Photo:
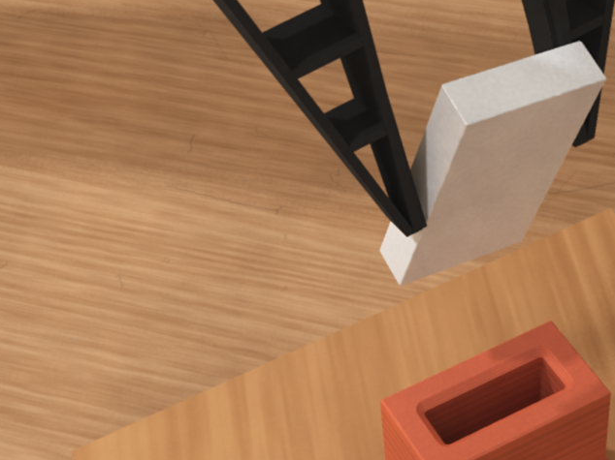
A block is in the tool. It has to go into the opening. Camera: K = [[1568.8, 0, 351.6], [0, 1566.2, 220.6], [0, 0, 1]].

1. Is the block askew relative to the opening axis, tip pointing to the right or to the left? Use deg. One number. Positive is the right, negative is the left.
-14
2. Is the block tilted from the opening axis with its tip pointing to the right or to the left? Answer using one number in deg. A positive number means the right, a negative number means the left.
-14
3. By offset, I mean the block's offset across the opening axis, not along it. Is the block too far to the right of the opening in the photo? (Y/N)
N
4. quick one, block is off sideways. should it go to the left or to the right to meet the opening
to the right
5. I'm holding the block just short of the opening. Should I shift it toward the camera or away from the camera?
I should shift it toward the camera.
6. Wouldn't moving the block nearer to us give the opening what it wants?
Yes
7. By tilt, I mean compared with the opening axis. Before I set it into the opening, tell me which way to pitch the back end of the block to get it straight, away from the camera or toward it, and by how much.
Away from the camera by 11°
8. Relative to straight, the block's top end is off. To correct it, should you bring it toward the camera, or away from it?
away
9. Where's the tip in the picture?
(451, 245)
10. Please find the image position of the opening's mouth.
(495, 395)
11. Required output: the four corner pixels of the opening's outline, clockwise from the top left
(422, 407), (541, 351), (567, 382), (446, 441)
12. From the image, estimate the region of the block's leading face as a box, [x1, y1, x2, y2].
[378, 206, 522, 286]
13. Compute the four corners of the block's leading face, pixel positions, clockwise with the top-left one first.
(378, 249), (501, 206), (522, 241), (399, 286)
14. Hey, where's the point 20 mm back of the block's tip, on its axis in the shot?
(479, 183)
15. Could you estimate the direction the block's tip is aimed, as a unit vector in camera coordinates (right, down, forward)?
[-0.18, 0.53, 0.83]
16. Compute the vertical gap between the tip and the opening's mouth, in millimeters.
32
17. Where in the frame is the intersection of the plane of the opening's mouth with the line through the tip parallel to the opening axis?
(454, 356)
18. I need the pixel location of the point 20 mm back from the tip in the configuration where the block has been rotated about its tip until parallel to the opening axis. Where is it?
(449, 165)
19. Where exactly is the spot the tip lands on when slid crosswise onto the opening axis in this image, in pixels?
(495, 284)
